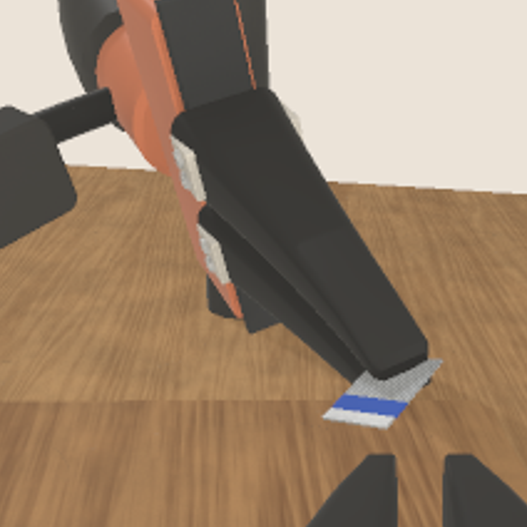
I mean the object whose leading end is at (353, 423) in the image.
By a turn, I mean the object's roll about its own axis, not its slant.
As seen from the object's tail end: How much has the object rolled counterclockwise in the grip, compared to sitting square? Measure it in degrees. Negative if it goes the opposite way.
-15
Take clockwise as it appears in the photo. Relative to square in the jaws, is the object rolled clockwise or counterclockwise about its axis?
counterclockwise
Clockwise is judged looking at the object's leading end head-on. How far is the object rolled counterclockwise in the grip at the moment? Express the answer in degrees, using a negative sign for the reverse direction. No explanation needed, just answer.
+15
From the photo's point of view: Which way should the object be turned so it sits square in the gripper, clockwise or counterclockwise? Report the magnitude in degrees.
clockwise, 15°
